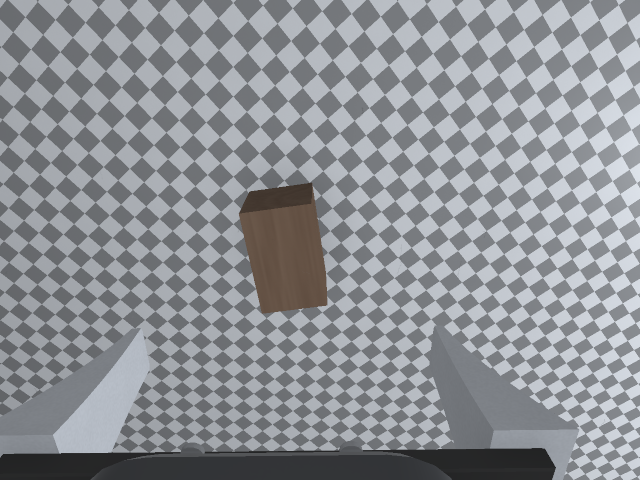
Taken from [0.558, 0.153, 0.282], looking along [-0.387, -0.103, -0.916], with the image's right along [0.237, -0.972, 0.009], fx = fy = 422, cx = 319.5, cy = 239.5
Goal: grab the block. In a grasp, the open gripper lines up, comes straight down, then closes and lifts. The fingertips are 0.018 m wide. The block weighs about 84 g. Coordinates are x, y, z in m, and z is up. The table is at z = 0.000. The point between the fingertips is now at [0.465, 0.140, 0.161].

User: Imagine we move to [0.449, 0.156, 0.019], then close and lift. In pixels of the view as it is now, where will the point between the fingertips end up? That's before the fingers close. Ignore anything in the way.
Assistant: [273, 227]

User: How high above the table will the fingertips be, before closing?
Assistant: 0.019 m

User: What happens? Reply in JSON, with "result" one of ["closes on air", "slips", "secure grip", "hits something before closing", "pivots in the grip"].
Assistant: {"result": "secure grip"}

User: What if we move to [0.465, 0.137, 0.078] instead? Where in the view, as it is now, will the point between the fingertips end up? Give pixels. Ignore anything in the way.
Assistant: [303, 248]

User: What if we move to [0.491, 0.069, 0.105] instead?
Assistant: [456, 254]

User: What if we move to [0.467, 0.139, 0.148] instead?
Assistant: [294, 320]

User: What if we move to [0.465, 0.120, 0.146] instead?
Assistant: [342, 331]

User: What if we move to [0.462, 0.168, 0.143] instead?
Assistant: [218, 309]

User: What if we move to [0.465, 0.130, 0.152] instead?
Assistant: [317, 336]

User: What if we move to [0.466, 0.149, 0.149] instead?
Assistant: [268, 319]

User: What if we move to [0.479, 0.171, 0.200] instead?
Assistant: [168, 376]
